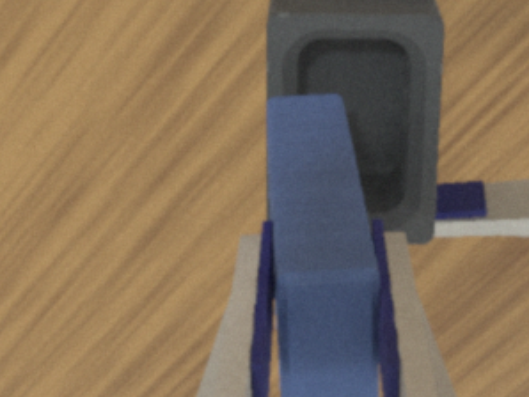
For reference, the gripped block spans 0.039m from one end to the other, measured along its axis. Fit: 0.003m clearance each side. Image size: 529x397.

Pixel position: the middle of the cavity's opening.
(352, 133)

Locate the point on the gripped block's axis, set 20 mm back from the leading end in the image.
(316, 249)

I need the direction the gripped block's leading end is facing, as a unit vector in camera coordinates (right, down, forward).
[-0.06, -0.34, 0.94]

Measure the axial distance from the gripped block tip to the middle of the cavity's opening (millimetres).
4

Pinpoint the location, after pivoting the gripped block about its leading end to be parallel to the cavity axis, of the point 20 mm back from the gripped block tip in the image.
(304, 239)

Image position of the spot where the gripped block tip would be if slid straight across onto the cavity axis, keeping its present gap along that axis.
(354, 146)

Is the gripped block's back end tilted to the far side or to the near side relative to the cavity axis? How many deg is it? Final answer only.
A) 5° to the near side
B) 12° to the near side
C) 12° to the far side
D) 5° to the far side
D

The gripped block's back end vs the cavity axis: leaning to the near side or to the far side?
far side

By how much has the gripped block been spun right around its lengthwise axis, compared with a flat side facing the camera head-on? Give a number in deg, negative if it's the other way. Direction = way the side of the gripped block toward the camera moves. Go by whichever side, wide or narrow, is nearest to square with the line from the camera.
5

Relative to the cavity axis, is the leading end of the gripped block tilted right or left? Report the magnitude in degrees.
4° left

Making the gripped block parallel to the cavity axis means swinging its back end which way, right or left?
left

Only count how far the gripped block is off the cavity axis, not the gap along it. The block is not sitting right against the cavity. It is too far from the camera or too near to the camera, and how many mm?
Too far from the camera, by 2 mm.

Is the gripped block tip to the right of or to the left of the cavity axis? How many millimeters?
7 mm left

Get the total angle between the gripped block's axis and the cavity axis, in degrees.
6
